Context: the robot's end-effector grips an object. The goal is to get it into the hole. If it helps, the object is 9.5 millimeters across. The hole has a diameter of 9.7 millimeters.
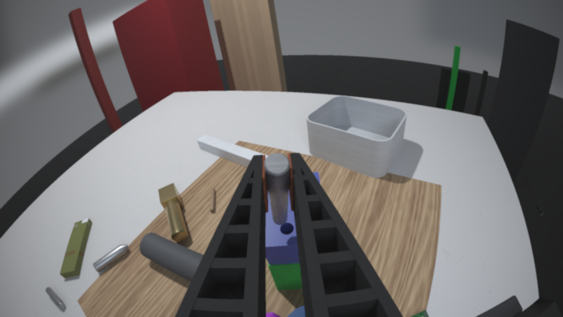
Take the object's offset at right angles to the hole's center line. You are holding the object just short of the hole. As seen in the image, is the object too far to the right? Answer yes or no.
No

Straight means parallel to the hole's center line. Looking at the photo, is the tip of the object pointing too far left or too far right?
It's pointing too far left.

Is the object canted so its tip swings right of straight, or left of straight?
Left

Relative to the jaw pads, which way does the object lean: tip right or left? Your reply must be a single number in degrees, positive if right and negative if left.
0

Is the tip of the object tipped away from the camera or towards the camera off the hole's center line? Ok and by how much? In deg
17° away
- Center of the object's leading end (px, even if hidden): (280, 218)
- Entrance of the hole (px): (286, 228)
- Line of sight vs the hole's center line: 29°
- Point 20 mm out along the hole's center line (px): (283, 213)
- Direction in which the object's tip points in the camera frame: [0.02, 0.47, 0.88]
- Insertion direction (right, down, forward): [0.14, 0.69, 0.71]
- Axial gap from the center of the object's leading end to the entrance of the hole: 14.8 mm
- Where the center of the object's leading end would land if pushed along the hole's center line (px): (282, 229)
